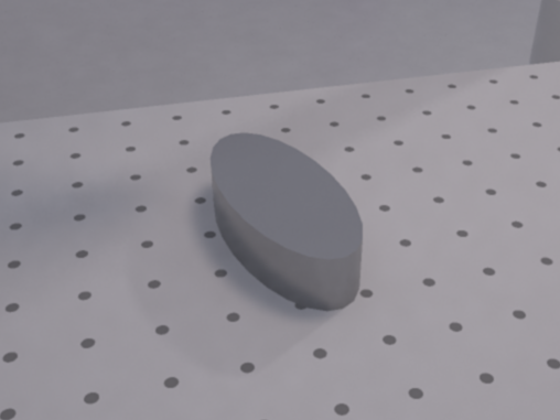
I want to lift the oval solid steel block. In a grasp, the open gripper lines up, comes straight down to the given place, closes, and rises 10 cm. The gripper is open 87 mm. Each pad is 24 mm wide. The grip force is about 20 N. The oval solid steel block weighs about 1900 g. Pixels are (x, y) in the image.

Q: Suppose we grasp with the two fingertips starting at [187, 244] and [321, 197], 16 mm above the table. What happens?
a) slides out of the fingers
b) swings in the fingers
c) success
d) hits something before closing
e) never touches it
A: d
